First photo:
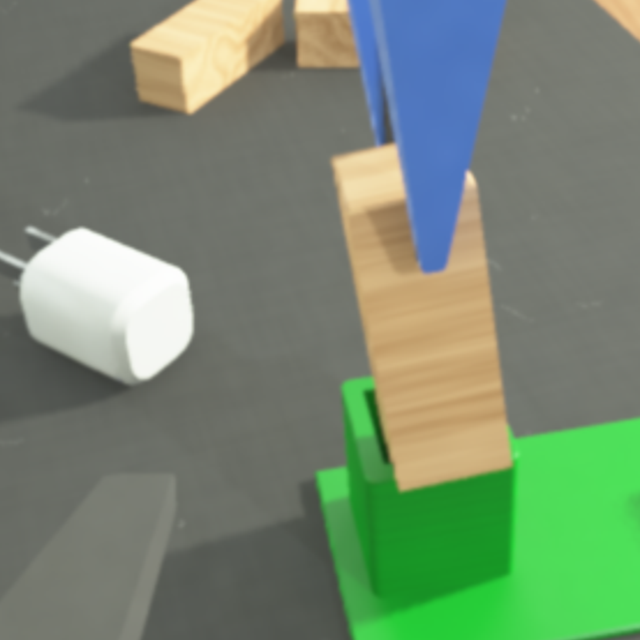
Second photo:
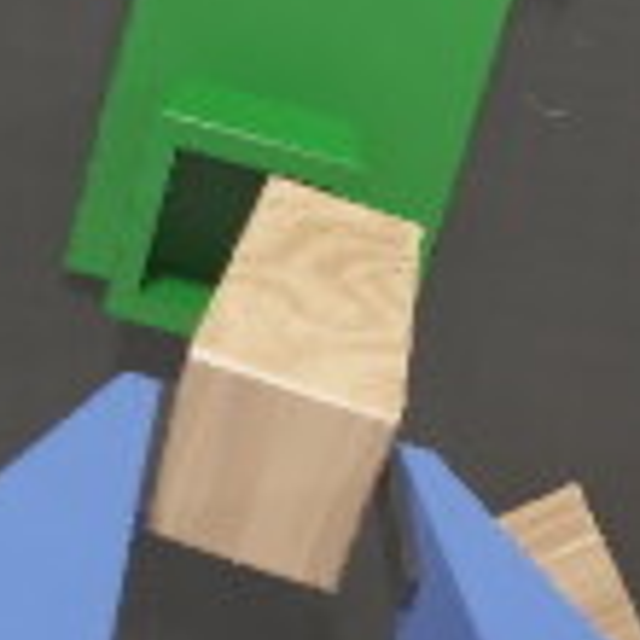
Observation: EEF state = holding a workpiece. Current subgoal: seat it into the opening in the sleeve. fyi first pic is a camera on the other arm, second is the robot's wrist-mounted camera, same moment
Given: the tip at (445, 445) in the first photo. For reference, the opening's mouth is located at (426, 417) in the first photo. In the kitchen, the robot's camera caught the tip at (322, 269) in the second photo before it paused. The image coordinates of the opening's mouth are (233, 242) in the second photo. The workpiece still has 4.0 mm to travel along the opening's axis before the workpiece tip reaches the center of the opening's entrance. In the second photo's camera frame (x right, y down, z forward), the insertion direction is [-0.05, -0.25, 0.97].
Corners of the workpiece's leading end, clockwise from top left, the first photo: (385, 425), (484, 403), (508, 467), (402, 490)
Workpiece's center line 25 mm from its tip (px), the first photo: (428, 342)
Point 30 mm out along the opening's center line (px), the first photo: (424, 302)
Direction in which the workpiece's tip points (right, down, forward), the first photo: [0.16, 0.83, 0.54]
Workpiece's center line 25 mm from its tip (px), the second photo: (303, 338)
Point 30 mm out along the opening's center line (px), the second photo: (225, 307)
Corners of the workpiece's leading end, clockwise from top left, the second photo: (274, 179), (416, 227), (368, 356), (232, 310)
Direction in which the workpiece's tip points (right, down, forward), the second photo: [0.08, -0.32, 0.95]
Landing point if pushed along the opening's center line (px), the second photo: (321, 261)
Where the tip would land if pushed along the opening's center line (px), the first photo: (445, 460)
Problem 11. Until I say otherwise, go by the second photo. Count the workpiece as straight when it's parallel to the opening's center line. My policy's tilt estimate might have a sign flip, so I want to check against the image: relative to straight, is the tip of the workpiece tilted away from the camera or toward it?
The tip is tilted toward the camera.
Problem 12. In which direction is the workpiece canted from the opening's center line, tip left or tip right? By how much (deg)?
7 degrees right
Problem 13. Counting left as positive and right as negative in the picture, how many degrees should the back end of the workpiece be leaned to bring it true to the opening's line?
-7°
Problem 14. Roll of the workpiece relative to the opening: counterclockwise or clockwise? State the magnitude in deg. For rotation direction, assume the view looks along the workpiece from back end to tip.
2 degrees clockwise
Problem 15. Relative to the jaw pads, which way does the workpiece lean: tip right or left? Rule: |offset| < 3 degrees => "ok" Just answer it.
Right
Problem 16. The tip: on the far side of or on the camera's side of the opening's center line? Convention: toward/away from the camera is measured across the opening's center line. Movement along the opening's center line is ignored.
Far side
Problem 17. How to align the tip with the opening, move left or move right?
Left
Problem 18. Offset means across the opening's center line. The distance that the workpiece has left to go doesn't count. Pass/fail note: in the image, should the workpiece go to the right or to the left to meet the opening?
To the left
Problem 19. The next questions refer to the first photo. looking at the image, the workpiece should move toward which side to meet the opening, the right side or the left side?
the left side
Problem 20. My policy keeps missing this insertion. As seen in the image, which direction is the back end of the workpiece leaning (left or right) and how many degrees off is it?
Left, 7 degrees
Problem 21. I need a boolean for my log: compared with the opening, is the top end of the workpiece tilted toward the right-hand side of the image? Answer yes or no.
no
